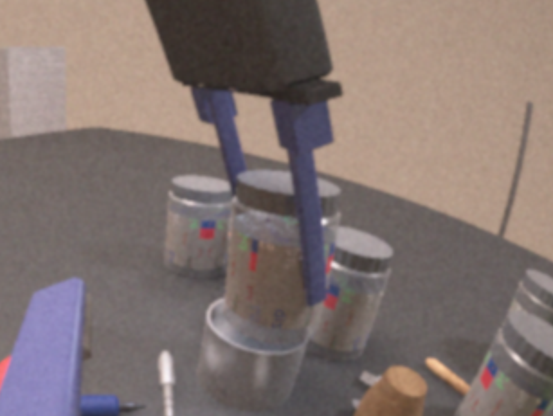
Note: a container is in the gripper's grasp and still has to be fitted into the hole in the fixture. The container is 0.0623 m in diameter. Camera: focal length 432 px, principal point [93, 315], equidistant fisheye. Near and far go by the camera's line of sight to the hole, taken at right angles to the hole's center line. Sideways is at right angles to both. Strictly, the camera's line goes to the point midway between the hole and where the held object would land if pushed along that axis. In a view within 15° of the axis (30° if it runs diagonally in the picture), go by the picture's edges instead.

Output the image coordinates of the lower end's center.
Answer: [270, 317]
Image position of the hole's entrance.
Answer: [258, 322]
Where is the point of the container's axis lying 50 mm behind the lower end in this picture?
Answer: [282, 243]
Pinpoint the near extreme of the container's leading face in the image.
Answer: [265, 342]
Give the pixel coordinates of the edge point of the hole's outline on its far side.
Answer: [264, 299]
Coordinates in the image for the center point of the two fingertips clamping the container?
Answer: [282, 272]
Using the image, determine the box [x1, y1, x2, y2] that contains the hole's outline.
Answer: [210, 297, 306, 352]
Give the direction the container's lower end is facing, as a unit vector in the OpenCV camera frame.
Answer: [0.05, 0.86, 0.51]
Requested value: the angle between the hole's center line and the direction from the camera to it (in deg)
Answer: 60°
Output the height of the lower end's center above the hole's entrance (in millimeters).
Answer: 2 mm
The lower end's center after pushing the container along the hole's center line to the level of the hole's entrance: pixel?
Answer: [270, 320]
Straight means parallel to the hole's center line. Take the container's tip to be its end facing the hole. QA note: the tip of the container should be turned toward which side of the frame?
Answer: Left
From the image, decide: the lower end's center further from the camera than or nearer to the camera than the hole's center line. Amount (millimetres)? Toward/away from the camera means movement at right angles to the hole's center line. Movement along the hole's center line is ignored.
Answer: Hard to tell from this view: somewhere between 0 mm and 10 mm further. I'd look again from closer, or from another side.
